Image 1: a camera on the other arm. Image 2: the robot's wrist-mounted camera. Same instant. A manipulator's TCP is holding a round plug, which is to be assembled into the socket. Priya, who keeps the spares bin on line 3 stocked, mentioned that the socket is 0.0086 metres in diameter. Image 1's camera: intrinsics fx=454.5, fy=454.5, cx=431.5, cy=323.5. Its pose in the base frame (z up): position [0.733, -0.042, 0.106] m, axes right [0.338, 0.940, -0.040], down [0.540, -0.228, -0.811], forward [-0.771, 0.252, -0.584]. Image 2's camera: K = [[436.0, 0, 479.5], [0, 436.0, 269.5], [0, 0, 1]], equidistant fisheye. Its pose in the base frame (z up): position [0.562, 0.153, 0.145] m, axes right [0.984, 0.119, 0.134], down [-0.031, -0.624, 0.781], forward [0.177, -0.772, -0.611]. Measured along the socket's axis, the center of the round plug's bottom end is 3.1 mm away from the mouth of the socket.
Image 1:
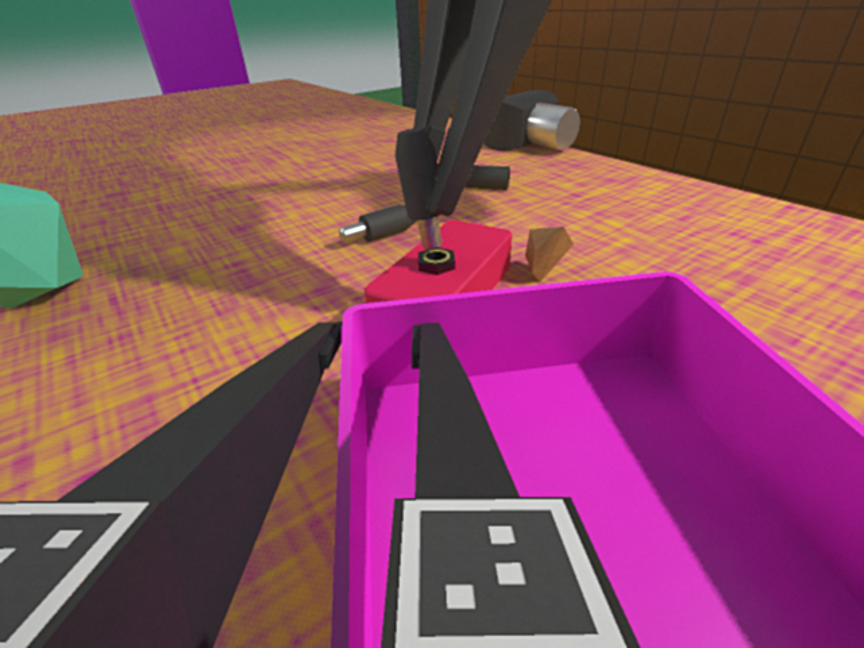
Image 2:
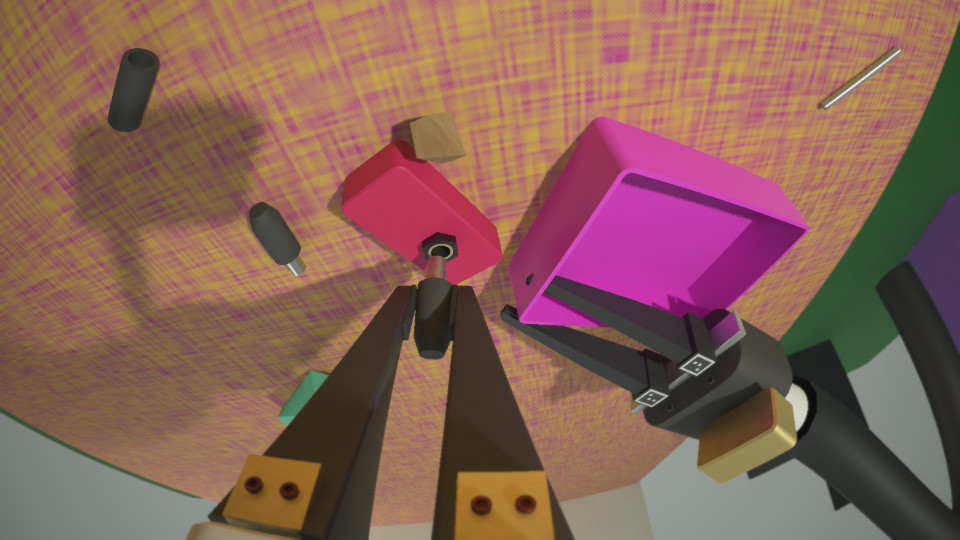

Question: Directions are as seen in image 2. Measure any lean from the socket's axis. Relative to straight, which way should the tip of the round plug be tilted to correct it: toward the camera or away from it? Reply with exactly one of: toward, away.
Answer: away

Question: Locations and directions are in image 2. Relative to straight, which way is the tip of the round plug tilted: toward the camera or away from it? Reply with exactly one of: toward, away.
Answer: toward

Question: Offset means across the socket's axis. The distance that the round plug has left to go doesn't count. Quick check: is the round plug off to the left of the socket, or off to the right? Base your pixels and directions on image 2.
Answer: It's off to the left.

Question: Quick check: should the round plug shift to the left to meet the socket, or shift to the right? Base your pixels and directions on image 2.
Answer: It should shift to the right.

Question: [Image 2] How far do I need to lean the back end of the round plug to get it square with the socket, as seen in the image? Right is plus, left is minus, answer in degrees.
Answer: 8°

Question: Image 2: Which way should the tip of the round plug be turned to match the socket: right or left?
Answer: Left

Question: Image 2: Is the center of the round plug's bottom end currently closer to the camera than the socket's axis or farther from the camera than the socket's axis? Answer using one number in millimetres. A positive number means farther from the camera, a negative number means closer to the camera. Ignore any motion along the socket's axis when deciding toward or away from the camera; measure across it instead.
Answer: 0.6
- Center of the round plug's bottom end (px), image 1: (432, 247)
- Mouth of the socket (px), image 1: (436, 256)
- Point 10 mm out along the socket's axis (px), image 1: (435, 232)
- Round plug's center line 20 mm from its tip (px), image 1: (423, 197)
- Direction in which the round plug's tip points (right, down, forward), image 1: [0.18, 0.84, 0.51]
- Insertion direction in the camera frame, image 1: [0.04, 0.81, 0.58]
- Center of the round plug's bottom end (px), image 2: (437, 258)
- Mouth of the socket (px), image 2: (440, 252)
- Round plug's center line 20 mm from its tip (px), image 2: (434, 299)
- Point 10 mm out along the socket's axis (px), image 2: (442, 270)
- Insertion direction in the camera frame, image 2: [-0.13, -0.78, 0.61]
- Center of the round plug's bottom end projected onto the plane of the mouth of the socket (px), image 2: (436, 253)
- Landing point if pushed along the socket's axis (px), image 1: (433, 254)
